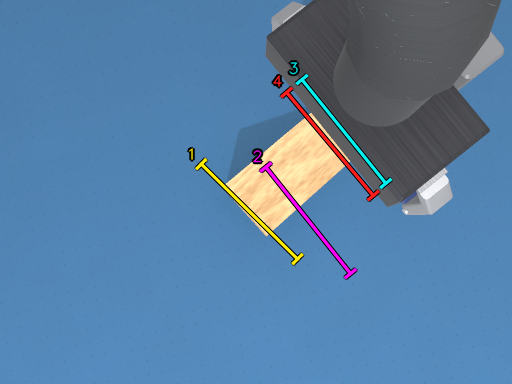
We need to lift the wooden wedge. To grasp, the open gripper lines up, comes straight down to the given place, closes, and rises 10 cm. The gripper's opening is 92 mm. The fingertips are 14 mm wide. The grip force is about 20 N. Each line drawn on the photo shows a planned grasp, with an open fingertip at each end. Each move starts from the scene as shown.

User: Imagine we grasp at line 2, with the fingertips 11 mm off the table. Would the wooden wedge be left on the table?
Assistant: Yes.

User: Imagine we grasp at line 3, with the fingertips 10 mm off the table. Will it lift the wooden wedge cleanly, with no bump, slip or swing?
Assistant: No

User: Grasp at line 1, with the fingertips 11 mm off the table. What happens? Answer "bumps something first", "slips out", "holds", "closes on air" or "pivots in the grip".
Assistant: holds
